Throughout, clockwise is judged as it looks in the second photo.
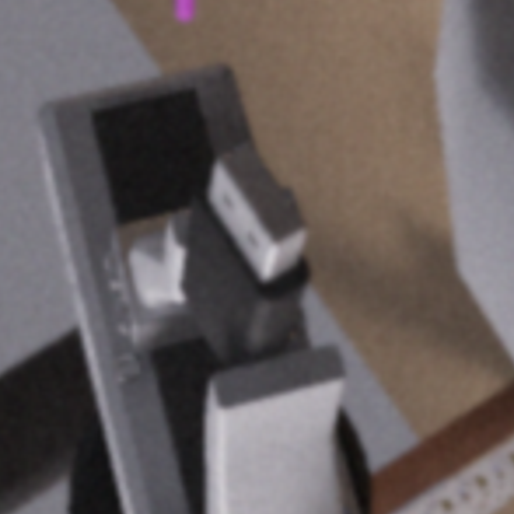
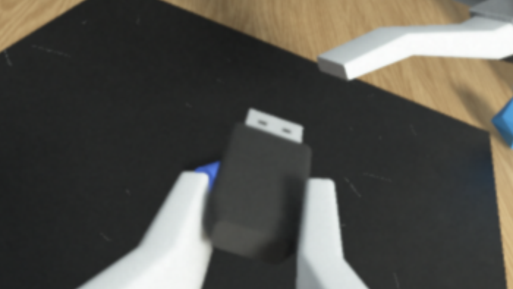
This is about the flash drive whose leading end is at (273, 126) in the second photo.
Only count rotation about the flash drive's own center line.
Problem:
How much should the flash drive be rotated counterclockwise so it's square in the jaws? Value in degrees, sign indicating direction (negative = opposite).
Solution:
17.2
